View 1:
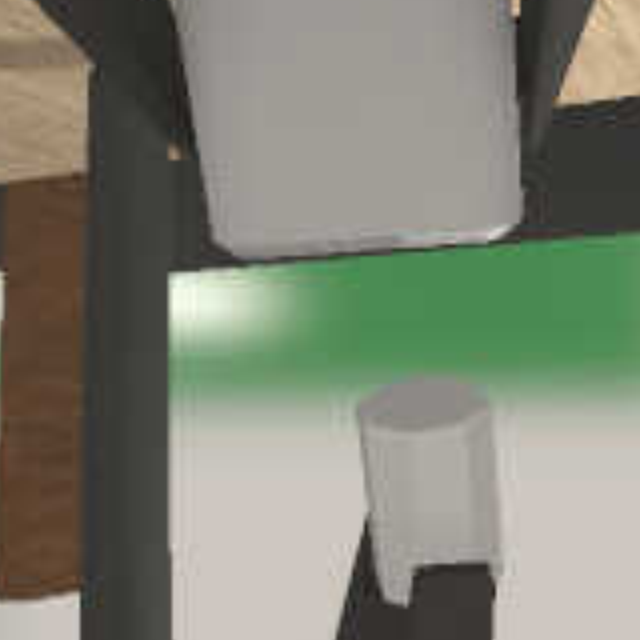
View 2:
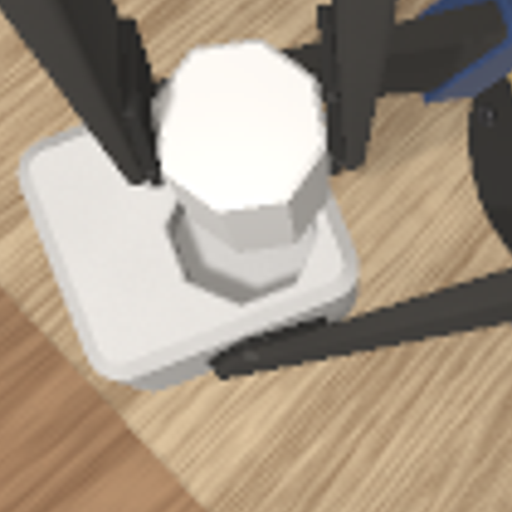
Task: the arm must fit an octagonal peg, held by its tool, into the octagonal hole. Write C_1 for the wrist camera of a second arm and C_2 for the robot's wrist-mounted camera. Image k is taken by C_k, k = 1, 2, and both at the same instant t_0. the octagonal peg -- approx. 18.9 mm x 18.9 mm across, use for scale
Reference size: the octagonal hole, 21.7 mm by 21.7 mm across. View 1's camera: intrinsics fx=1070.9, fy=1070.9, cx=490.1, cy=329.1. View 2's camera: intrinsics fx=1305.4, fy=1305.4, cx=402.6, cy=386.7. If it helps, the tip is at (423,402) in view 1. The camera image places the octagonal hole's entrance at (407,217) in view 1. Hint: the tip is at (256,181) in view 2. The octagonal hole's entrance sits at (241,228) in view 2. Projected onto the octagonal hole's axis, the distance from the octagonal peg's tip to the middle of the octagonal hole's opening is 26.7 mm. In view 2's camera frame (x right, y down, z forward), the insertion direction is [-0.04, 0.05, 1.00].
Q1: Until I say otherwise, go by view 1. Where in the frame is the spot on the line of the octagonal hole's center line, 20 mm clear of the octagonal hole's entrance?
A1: (419,347)

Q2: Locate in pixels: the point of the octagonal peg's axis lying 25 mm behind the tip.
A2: (436,546)

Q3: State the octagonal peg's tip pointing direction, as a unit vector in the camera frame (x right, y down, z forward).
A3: [-0.06, -0.92, -0.39]

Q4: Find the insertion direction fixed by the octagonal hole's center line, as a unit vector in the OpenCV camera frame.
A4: [-0.06, -0.92, -0.39]

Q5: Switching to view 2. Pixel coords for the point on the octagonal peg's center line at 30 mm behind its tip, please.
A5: (239,124)

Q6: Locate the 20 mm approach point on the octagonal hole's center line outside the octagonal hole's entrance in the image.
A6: (230,203)

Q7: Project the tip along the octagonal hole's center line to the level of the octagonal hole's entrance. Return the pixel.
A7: (268,217)

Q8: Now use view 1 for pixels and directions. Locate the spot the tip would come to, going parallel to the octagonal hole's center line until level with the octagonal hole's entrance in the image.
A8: (406,227)

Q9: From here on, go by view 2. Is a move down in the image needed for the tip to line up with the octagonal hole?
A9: Yes

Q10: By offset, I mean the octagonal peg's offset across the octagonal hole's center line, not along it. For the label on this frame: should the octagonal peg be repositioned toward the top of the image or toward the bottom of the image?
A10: Bottom

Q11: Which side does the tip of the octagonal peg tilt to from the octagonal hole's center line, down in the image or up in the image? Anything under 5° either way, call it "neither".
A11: neither

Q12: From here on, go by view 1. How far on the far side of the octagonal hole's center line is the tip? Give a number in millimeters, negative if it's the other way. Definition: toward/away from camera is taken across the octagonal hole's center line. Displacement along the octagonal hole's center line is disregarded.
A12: -4.5

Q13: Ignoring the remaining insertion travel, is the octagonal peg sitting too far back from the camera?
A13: No.
